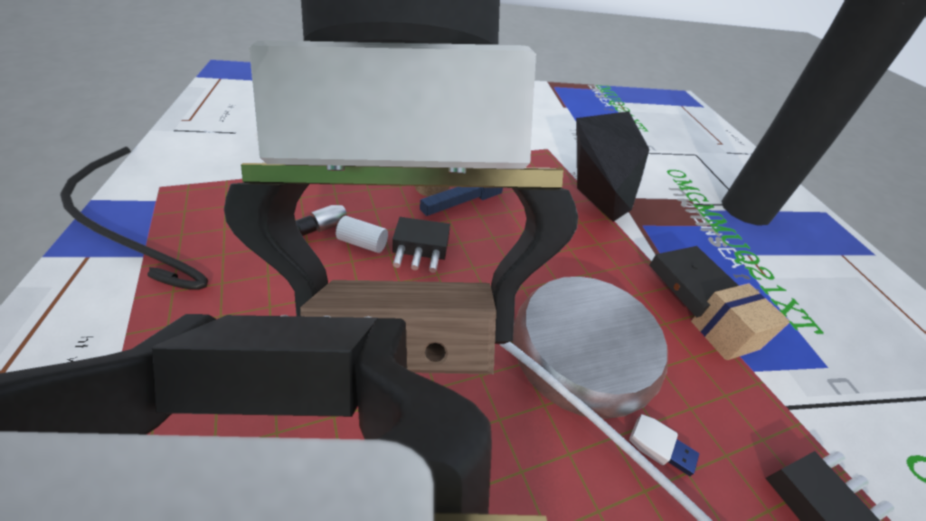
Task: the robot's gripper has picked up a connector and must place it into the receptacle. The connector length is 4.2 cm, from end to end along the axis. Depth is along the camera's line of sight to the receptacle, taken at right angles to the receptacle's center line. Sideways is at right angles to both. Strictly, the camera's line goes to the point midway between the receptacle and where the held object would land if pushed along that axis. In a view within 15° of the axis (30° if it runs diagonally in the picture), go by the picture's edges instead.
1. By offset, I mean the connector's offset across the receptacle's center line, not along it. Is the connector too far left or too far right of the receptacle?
left
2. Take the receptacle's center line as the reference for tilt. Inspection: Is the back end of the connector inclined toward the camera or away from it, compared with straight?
The back end is inclined 6° toward the camera.
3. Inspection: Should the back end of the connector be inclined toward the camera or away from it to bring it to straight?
The back end should be inclined 6° away from the camera.
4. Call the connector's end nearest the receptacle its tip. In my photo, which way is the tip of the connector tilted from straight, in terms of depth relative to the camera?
Away from the camera
